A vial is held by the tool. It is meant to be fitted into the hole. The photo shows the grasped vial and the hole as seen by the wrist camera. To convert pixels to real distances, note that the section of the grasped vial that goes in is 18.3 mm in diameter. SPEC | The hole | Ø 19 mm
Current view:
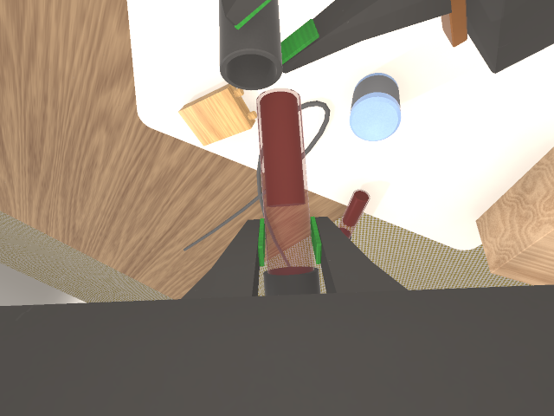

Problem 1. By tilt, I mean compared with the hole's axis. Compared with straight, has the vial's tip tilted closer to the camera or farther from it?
Closer to the camera.

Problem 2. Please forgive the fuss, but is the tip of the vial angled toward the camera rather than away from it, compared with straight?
Yes

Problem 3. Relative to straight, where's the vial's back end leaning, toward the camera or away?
It's leaning away from the camera.

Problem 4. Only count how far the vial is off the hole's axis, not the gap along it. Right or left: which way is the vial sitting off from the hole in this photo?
right

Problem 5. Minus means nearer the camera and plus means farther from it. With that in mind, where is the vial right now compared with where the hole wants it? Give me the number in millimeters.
+13.9 mm
